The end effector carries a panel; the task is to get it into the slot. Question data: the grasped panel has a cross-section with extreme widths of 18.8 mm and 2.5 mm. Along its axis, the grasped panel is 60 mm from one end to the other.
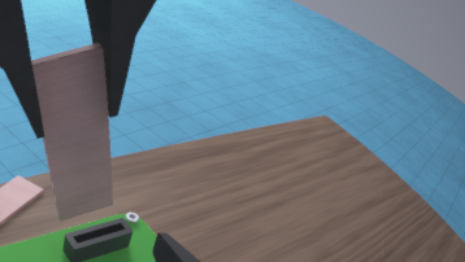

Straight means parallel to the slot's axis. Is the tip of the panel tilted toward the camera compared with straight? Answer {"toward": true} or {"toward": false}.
{"toward": false}
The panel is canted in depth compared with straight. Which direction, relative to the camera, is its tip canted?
Away from the camera
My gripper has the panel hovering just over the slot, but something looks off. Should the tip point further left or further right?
Further left.
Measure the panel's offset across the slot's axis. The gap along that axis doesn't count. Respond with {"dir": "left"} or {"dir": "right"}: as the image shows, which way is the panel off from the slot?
{"dir": "left"}
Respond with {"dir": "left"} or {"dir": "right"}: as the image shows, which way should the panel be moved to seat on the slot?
{"dir": "right"}
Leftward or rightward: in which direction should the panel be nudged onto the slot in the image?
Rightward
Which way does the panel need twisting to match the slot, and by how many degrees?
Counterclockwise, 9°
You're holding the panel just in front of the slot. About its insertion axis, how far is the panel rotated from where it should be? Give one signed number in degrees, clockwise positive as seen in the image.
+9°
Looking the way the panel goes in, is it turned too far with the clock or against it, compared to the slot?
With it
